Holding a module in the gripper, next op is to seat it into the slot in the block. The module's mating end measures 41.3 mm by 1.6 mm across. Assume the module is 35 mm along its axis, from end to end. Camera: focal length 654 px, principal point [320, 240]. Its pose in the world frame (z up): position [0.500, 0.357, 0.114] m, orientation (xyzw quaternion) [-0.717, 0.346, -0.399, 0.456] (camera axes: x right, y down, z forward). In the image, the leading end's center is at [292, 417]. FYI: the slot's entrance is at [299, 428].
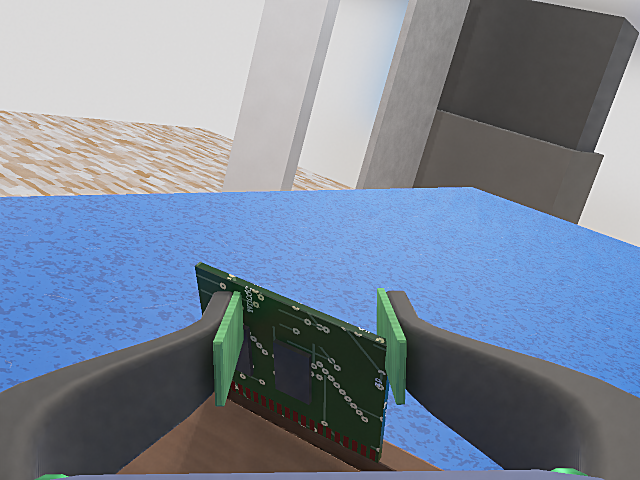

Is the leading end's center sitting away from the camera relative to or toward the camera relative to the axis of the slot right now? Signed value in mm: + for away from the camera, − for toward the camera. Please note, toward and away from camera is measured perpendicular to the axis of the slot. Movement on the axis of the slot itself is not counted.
1.9

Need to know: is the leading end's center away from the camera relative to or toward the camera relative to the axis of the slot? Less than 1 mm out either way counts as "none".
away

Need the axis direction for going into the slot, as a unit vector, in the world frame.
[0.45, 0.00, -0.89]

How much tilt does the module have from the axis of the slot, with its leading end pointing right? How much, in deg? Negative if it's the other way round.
1

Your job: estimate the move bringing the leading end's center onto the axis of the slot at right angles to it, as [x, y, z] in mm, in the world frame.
[-0.7, -2.4, -0.3]

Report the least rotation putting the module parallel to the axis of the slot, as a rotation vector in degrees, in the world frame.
[1, 0, 1]

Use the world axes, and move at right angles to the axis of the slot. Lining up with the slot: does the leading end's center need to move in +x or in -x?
-x

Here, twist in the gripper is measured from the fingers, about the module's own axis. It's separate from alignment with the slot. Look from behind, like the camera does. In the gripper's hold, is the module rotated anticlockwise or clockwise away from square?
It's rotated clockwise by 31 degrees.

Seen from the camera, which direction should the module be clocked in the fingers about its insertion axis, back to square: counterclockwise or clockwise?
counterclockwise

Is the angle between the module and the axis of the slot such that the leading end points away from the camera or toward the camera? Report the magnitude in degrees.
1° toward

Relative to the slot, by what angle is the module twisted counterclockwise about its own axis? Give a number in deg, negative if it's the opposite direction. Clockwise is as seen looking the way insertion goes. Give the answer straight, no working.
1
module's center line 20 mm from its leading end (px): [290, 355]
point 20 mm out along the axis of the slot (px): [300, 368]
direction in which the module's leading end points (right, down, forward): [-0.01, 0.78, 0.63]
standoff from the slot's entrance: 1.3 mm
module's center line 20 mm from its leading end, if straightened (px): [292, 356]
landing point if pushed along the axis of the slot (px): [292, 421]
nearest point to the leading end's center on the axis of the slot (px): [299, 425]
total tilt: 2°
